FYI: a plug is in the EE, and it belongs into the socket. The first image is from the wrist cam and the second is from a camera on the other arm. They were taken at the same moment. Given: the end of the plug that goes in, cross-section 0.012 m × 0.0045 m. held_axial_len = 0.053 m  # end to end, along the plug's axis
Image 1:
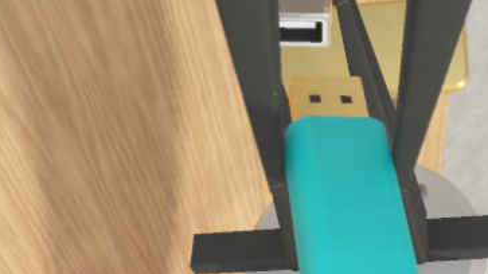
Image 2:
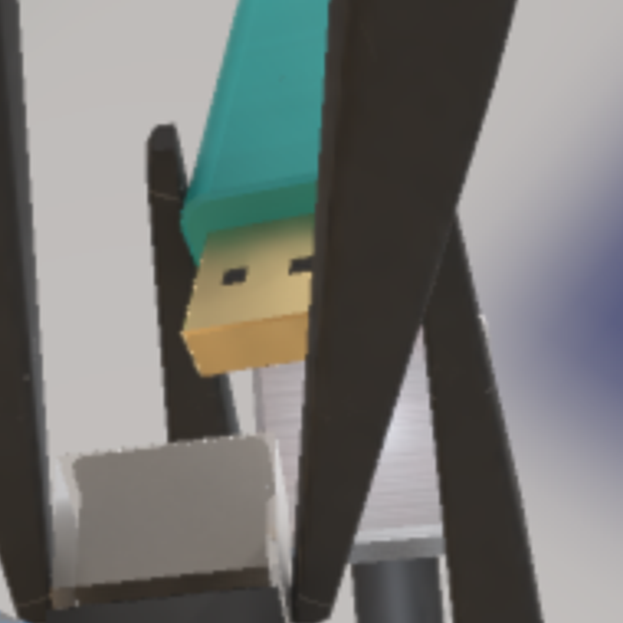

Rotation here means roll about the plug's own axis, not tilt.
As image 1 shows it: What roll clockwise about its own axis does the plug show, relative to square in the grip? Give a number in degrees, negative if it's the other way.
10
